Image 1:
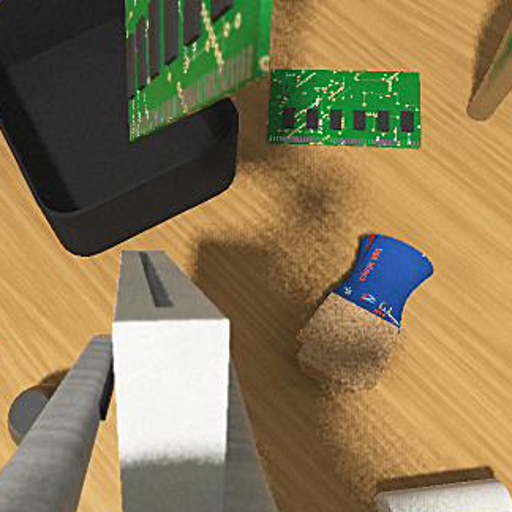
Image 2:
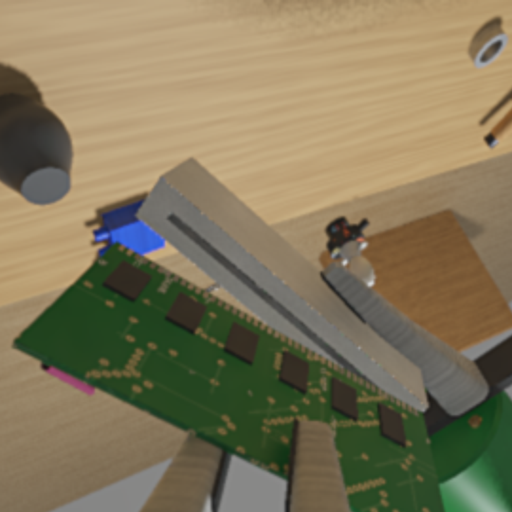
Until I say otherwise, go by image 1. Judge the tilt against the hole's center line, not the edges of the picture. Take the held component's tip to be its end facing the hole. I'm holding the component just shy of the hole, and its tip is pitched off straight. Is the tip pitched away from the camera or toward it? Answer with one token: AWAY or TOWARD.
AWAY

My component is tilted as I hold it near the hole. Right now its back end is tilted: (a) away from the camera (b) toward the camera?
b

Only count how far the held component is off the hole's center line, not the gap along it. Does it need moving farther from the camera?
No.

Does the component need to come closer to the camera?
Yes.

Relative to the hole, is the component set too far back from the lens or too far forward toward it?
Too far back from the lens, 5 mm.

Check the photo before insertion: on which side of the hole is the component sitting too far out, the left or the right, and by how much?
The right, 5 mm

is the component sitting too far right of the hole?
yes

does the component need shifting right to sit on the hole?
no
